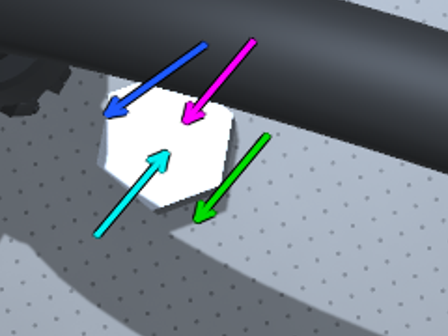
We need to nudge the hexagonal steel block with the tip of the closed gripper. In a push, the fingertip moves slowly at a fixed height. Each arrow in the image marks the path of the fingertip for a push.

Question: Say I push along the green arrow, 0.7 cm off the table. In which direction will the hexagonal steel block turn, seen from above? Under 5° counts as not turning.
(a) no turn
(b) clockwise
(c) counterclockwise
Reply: b
